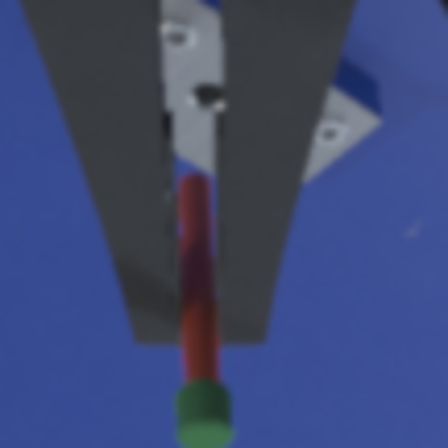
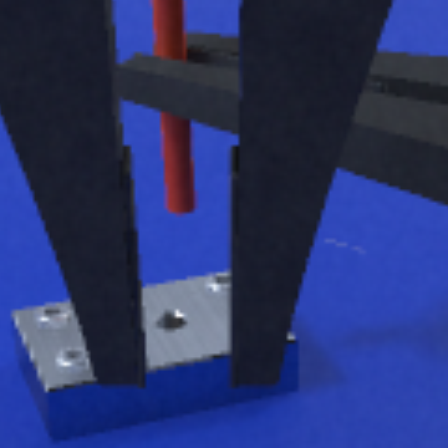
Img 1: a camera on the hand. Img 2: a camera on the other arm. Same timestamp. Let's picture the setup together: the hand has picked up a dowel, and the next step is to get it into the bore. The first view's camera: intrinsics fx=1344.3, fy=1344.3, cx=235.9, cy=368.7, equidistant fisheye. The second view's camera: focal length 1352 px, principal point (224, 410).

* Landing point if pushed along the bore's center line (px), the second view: (185, 319)
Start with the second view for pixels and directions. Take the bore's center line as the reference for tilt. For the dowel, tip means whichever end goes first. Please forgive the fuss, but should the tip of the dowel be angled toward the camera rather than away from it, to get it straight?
Yes
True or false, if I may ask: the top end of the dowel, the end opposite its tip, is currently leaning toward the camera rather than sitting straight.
True
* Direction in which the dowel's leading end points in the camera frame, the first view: [-0.05, -0.80, 0.60]
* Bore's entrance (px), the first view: (208, 96)
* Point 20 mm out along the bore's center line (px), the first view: (205, 199)
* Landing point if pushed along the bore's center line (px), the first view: (197, 86)
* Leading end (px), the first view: (194, 183)
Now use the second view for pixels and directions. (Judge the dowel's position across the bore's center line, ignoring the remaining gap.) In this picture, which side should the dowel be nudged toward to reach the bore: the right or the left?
It should be nudged toward the left.
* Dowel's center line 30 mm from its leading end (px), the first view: (202, 369)
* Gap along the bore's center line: 19 mm
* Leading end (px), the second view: (181, 207)
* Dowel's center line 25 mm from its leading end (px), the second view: (170, 41)
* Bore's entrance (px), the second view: (170, 320)
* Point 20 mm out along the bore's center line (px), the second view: (165, 201)
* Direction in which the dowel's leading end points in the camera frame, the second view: [0.04, 0.80, 0.60]
